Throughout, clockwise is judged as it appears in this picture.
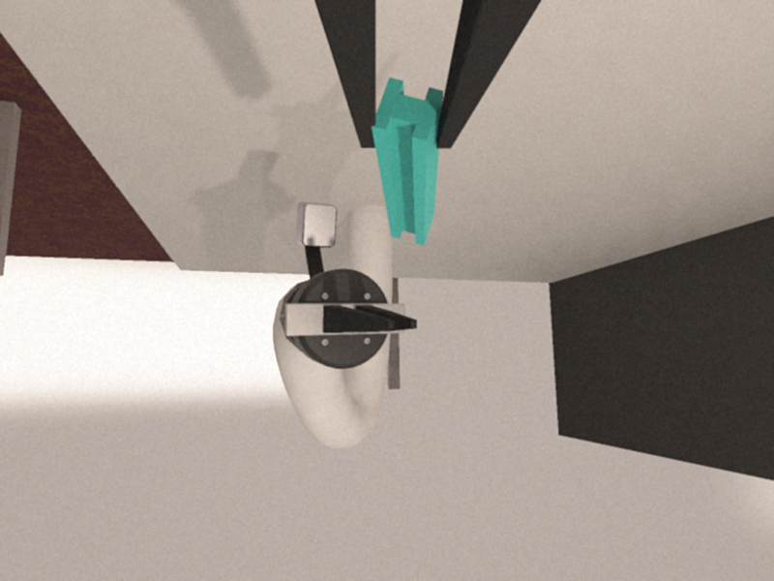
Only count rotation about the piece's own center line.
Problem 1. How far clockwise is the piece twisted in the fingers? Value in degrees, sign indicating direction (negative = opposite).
18.7

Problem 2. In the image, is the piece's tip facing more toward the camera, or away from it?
Away

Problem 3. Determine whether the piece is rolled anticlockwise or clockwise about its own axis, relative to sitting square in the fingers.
Clockwise
